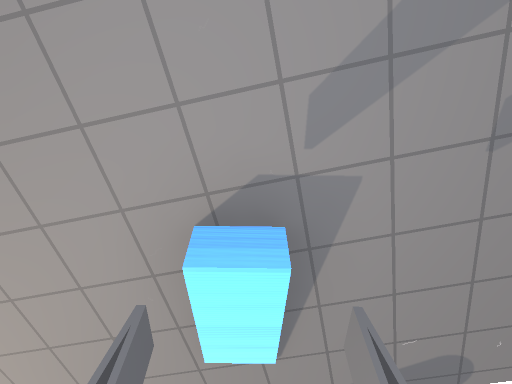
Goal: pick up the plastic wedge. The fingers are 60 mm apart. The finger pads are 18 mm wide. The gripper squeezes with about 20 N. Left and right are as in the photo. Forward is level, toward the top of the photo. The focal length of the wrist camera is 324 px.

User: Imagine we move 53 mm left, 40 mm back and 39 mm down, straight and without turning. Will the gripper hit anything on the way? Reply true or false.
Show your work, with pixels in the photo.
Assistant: Path of the gripper's tip: (249, 326) to (137, 315)
Height above the table: 49 mm to 10 mm
After 58 mm, a finger hits the plastic wedge at (231, 303).
Answer: true

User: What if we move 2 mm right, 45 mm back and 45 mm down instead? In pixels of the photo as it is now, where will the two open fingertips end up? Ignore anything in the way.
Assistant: (193, 312) and (315, 312)

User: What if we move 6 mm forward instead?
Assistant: (146, 312) and (350, 313)
